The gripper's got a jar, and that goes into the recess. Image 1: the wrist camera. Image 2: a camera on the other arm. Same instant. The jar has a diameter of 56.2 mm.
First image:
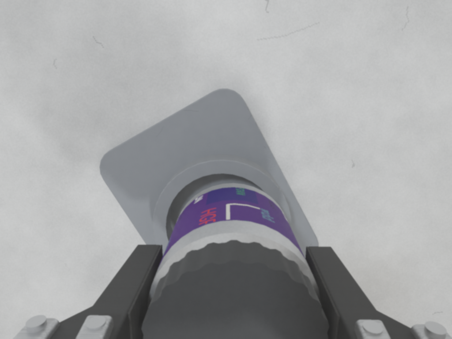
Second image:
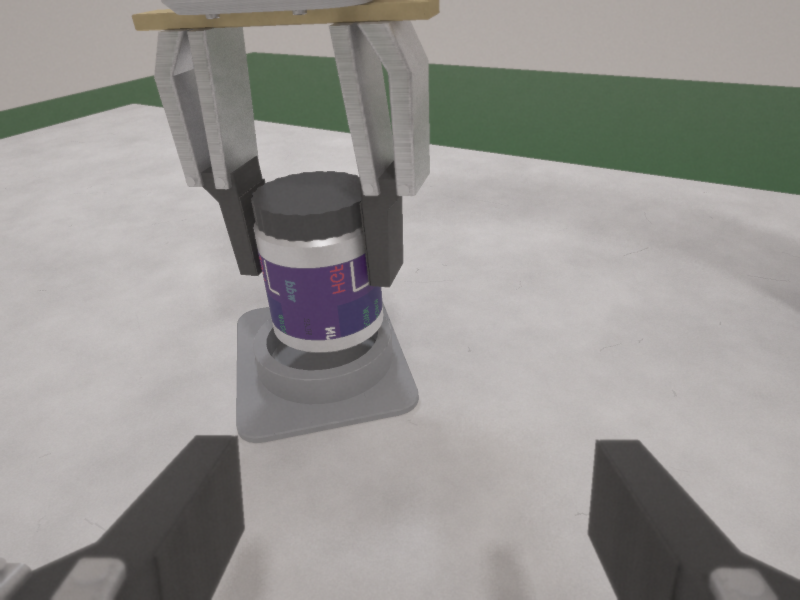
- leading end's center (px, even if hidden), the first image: (231, 236)
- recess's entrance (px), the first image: (222, 227)
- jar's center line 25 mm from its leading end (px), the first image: (232, 262)
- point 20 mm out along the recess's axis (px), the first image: (221, 245)
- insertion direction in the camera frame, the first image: [0.00, -0.23, 0.97]
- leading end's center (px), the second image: (329, 322)
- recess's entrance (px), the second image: (322, 334)
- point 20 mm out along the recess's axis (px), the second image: (318, 302)
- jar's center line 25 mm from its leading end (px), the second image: (323, 280)
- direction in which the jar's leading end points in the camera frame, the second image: [0.04, 0.84, 0.54]
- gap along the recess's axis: 9 mm
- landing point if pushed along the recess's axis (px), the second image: (331, 336)
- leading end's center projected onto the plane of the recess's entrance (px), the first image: (231, 228)

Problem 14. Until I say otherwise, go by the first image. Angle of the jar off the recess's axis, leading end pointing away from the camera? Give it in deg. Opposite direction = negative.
0

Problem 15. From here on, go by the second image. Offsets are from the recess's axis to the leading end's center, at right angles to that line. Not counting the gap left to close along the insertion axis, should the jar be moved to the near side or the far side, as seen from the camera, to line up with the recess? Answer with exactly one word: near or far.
far

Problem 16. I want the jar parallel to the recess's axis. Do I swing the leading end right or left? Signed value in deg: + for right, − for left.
0
